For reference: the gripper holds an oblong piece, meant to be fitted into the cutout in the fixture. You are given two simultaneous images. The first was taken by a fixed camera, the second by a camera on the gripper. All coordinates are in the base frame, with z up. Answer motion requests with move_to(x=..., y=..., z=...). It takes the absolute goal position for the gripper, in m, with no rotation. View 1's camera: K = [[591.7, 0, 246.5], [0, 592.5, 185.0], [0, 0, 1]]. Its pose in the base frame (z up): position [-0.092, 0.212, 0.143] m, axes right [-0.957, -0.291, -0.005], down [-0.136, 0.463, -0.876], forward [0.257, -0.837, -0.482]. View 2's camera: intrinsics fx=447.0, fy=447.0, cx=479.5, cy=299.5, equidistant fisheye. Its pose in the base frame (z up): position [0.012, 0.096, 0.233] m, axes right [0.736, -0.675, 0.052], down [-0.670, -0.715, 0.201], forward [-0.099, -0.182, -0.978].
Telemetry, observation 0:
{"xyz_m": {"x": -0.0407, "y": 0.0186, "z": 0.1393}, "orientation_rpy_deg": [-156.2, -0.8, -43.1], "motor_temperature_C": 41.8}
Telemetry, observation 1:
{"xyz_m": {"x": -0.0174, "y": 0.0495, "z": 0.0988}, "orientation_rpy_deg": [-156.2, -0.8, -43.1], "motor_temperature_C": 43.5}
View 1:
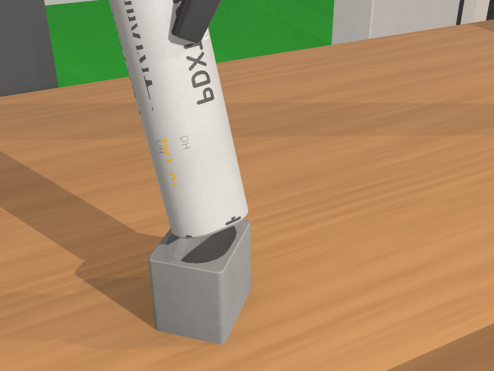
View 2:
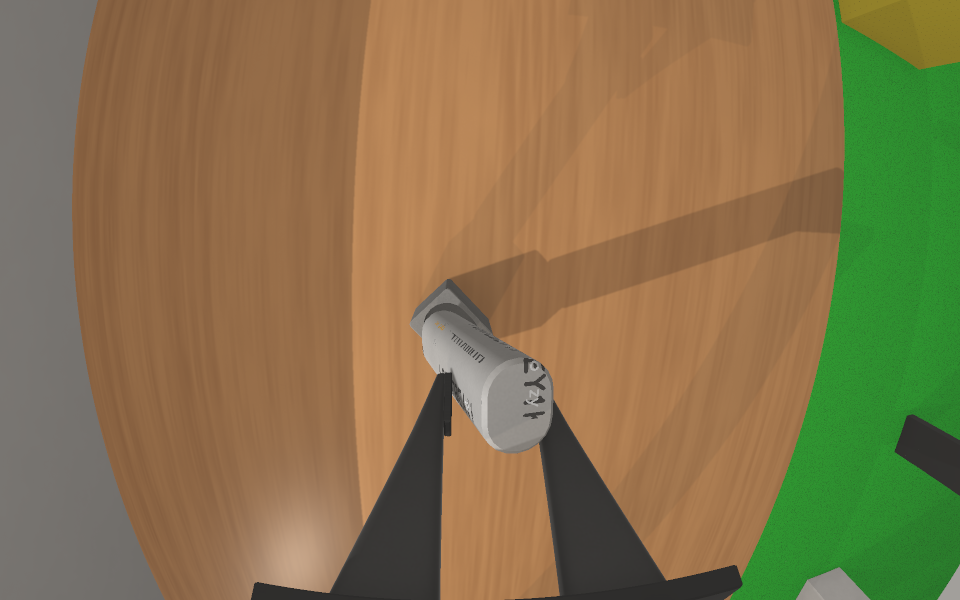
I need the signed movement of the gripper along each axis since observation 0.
{"x": 0.0233, "y": 0.0309, "z": -0.0405}
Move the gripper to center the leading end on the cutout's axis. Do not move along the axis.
move_to(x=-0.0134, y=0.0483, z=0.0988)
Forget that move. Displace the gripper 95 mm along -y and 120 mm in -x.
move_to(x=-0.1374, y=-0.0455, z=0.0988)
